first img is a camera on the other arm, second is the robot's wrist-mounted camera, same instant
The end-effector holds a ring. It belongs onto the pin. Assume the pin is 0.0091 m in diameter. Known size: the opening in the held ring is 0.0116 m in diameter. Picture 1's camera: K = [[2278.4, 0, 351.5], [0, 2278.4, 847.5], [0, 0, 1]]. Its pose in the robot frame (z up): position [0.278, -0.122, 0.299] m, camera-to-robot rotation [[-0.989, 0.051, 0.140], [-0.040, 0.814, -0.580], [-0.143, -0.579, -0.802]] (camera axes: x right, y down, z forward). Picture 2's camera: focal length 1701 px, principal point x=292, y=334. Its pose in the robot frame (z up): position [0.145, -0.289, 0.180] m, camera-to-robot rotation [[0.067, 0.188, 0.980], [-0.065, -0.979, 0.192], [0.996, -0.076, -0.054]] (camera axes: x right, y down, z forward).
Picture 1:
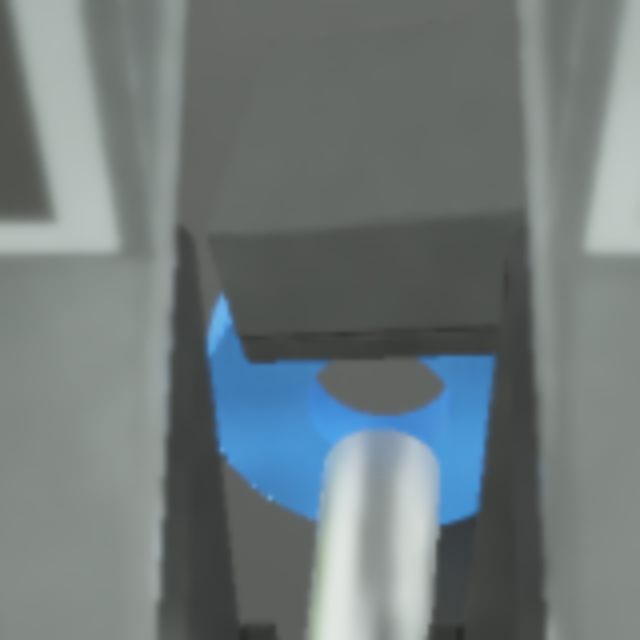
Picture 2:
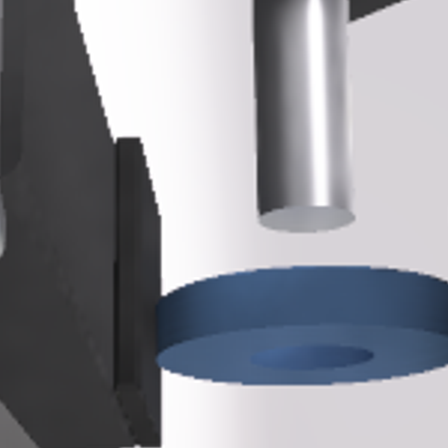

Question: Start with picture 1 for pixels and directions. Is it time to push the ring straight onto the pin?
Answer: Yes. It's lined up and straight, so push it straight on.
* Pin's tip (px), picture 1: x=381, y=473
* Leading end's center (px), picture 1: x=379, y=406
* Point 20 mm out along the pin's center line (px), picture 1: x=395, y=306
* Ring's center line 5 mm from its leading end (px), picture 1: x=382, y=364
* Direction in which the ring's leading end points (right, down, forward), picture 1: [-0.06, 0.79, -0.60]
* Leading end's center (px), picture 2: x=309, y=302
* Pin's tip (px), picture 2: x=306, y=219
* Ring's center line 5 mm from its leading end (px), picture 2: x=311, y=355
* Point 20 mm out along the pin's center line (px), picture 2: x=313, y=431
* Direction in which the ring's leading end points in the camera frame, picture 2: [-0.03, -0.98, 0.21]
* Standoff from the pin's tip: 7.8 mm
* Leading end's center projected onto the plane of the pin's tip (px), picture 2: x=307, y=221
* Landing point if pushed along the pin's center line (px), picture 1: x=373, y=474
